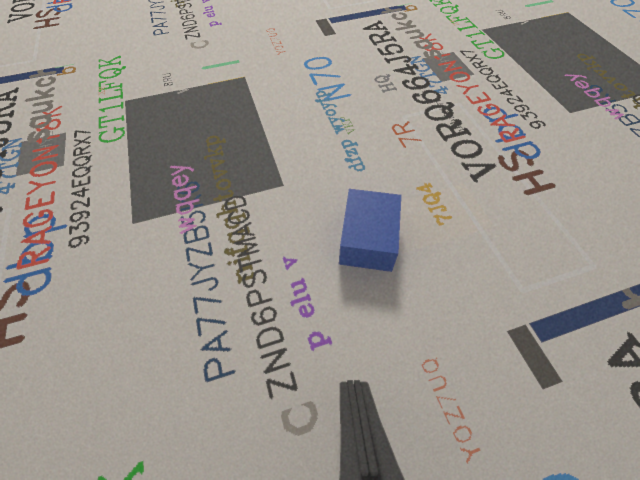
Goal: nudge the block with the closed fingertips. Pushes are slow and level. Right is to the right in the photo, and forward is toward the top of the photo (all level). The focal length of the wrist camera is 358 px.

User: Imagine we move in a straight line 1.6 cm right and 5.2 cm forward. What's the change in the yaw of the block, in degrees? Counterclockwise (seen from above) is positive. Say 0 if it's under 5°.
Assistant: 15

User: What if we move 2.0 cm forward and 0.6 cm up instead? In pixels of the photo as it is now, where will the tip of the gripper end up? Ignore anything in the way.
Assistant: (351, 325)
